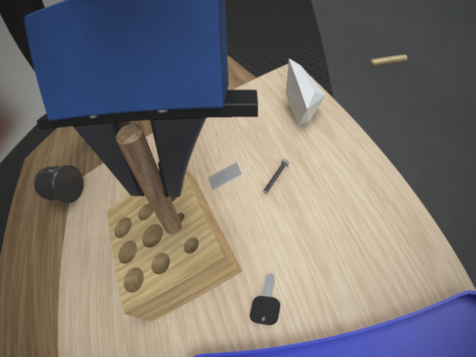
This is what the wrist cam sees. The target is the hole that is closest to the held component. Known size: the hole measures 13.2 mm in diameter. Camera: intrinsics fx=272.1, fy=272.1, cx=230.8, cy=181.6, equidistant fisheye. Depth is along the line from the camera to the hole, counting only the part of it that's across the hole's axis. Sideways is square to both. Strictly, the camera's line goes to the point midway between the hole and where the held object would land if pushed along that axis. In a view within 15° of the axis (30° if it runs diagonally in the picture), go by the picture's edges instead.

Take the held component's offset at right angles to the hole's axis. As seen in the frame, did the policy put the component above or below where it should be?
Above
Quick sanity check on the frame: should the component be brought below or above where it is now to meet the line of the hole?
Below
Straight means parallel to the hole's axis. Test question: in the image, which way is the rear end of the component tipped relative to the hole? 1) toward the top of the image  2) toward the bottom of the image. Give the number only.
1
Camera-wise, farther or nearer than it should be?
Farther
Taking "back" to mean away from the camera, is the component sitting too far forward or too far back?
too far back
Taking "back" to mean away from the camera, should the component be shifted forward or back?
forward
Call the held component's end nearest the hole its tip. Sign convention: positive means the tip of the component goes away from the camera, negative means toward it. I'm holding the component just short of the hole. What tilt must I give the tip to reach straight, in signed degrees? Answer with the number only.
-16
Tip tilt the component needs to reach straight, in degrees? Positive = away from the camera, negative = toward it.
-16°
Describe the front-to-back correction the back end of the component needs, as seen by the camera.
Leaning away from the camera
